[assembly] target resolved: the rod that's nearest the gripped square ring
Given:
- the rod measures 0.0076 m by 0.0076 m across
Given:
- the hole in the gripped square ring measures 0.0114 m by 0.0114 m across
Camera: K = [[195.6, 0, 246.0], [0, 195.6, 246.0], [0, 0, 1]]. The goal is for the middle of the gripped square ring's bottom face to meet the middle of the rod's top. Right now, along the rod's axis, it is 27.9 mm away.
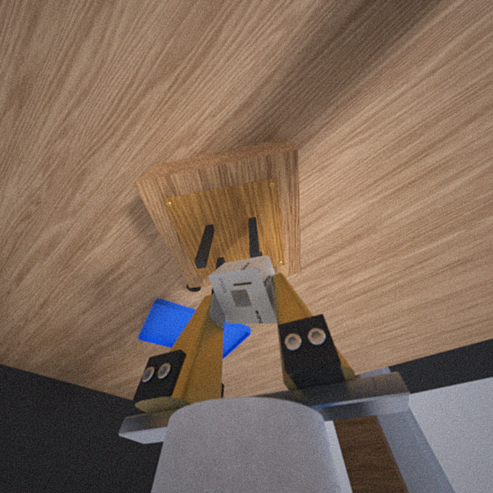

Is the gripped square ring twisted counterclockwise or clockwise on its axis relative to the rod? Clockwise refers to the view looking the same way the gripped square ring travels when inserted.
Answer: Counterclockwise
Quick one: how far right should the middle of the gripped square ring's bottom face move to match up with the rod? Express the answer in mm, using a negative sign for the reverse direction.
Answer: 2
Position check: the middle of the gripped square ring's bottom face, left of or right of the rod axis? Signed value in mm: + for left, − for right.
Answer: 2
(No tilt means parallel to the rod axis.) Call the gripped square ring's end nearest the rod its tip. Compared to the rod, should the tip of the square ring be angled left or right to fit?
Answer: Left.
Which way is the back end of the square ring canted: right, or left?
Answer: It's canted left.
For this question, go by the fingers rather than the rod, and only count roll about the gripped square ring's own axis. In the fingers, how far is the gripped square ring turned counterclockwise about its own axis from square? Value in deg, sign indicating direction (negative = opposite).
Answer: -4
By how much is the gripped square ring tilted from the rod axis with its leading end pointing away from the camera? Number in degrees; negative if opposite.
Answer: 17
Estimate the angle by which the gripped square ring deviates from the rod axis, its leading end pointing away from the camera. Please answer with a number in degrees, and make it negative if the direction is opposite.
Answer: 17
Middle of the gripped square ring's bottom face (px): [253, 282]
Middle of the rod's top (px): [255, 256]
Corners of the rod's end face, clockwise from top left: [249, 253], [259, 252], [260, 259], [251, 261]
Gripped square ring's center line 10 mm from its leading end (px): [247, 290]
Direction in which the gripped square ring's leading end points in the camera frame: [0.41, -0.33, 0.85]
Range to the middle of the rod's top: 15.5 cm
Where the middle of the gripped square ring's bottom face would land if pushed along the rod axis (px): [251, 256]
